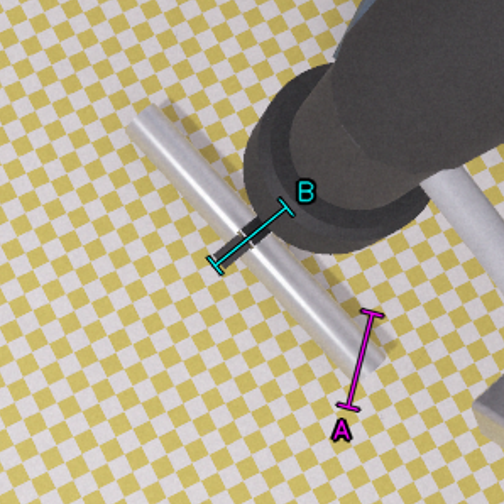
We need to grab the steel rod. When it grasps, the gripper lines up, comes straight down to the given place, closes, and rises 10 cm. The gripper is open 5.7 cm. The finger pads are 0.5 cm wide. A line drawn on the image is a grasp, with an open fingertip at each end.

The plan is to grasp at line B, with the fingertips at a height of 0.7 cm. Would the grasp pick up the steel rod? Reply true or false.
true
